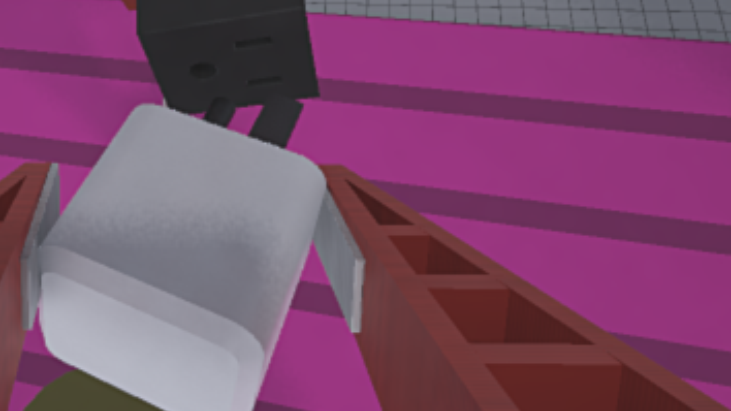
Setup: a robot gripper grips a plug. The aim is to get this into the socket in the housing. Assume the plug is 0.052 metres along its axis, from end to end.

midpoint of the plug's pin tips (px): (254, 115)
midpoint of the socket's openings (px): (232, 67)
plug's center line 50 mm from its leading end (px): (138, 344)
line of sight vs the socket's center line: 53°
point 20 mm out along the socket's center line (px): (239, 156)
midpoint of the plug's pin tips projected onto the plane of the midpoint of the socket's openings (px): (249, 60)
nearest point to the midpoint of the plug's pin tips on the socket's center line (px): (236, 122)

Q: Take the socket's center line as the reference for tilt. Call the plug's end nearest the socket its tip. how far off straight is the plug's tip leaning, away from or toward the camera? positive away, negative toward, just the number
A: +16°

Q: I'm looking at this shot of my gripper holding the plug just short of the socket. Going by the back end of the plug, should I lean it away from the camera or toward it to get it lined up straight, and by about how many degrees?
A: Away from the camera, 16°

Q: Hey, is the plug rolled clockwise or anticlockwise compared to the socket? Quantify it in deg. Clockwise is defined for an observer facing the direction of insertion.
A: clockwise, 15°

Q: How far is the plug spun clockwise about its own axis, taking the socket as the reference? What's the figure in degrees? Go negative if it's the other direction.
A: +15

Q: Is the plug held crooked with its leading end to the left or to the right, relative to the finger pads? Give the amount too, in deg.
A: right, 24°

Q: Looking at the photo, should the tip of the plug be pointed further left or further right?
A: It should be pointed further left.
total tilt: 27°
